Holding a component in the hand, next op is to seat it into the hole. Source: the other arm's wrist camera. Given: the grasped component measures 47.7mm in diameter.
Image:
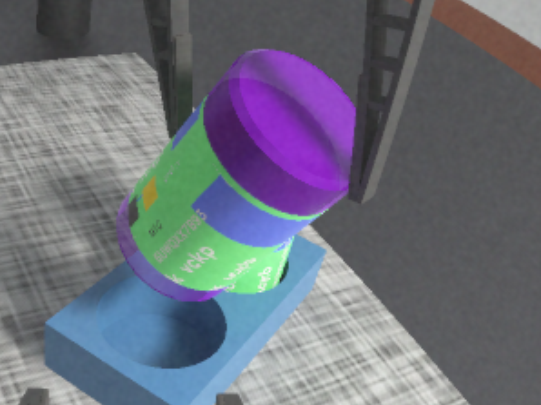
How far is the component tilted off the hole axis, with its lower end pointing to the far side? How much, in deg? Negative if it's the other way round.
17
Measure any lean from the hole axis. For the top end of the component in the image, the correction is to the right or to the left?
left
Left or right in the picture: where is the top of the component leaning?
Right
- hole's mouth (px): [162, 318]
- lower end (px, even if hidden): [176, 242]
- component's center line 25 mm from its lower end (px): [211, 207]
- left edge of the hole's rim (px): [97, 306]
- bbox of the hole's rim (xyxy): [96, 274, 226, 368]
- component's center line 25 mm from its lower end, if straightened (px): [186, 183]
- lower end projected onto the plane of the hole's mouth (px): [161, 320]
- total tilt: 27°
